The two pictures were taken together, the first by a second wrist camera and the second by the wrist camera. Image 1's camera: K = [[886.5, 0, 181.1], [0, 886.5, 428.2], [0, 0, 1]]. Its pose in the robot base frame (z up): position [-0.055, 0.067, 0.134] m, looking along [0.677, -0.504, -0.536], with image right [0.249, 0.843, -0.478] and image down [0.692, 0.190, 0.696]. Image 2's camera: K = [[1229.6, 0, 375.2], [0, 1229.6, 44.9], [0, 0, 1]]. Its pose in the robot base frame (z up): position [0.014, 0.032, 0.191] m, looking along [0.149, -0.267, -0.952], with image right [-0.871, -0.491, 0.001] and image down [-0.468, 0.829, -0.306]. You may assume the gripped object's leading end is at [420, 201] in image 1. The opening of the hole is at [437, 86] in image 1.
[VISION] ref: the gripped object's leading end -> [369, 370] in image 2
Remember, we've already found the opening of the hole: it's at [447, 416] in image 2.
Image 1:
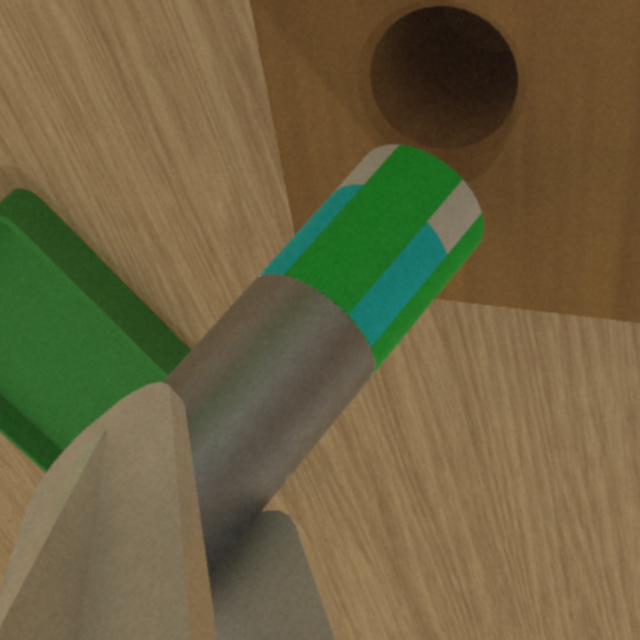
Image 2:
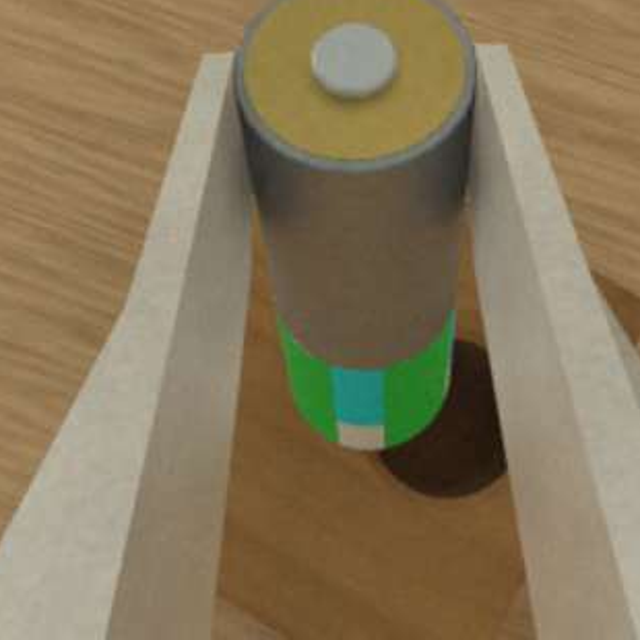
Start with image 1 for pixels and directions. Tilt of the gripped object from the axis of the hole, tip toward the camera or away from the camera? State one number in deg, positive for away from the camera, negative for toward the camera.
-17

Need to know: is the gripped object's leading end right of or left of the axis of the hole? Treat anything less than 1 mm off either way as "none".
Right

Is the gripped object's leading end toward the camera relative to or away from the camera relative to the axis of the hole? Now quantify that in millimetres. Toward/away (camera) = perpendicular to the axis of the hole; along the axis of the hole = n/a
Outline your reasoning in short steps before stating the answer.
Tip at [420, 201], hole at [437, 86]
Gap along the axis ≈ 11.1 mm
Pushed straight in, it lands at [444, 161]
Its miss has a component of 61.2 px away from the camera
Scale that way ≈ 6.12 px/mm
Offset = 61.2 / 6.12 = 10.0 mm
Answer: Away, 10.0 mm

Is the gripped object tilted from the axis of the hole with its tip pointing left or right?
Right
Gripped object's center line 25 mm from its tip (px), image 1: [319, 320]
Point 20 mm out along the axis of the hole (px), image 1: [389, 160]
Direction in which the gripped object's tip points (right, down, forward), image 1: [0.64, -0.73, 0.26]
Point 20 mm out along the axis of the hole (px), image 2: [456, 413]
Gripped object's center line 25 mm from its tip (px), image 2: [365, 289]
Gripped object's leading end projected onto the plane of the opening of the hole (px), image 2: [369, 375]

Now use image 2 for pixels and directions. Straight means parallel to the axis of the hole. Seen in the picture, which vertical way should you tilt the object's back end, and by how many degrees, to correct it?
Down, 18°

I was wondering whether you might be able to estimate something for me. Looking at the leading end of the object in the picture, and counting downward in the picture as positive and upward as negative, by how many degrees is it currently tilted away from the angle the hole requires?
+18°
